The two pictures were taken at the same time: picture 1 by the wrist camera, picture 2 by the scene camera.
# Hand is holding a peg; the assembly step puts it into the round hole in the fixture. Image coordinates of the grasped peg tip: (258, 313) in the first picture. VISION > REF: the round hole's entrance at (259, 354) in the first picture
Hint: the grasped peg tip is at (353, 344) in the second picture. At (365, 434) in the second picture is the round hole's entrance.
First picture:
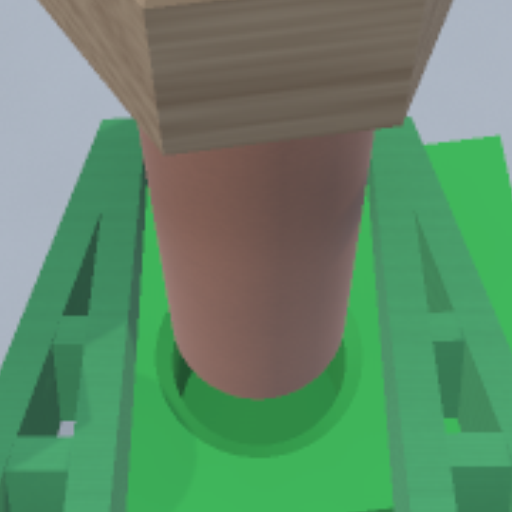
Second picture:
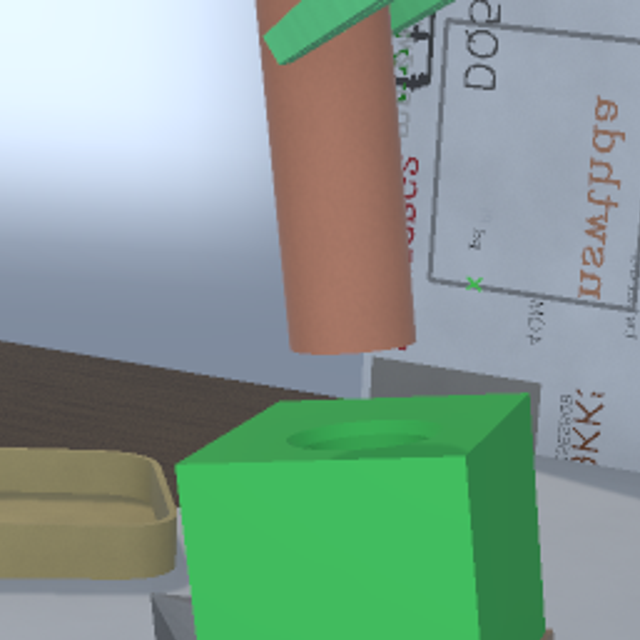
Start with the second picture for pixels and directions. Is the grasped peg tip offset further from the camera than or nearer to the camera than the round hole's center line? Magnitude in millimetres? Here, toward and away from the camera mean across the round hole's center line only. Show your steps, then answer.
The second picture: tip at (353, 344), round hole at (365, 434)
The first picture: tip at (258, 313), round hole at (259, 354)
Let g be the gap along the axis, d the offset away from the second picture's camera, and s the offset to the right in the second picture
s ≈ -0.6 mm
In the second picture it looks 14.3 mm out along the axis: 0.98 g + 0.17 d = 14.3
In the first picture it looks 0.0 mm across the axis (right is positive): 0.92 d + 0.38 s = 0.0
Solving: g = 14.5 mm, d = 0.2 mm
Answer: 0.2 mm further
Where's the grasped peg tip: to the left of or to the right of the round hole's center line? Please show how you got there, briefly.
Tip at (353, 344), round hole at (365, 434)
Gap along the axis ≈ 14.5 mm
Pushed straight in, it lands at (361, 434)
Its miss has a component of 4.0 px to the left
Scale that way ≈ 6.18 px/mm
Offset = 4.0 / 6.18 = 0.6 mm
Answer: left
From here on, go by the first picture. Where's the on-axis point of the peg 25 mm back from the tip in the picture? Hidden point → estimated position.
(257, 241)
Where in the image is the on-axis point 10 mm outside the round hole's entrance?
(258, 330)
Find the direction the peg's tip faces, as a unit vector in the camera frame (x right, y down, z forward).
[0.00, 0.42, 0.91]
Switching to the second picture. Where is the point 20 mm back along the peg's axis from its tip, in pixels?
(341, 216)
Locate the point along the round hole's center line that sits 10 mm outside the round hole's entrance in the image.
(360, 372)
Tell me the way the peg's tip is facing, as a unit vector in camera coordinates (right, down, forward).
[0.05, 0.95, 0.32]
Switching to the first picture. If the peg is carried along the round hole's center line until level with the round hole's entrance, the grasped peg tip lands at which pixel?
(258, 348)
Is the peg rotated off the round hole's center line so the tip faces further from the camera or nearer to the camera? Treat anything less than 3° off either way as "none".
none
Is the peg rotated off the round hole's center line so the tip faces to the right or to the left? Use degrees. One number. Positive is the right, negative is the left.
0
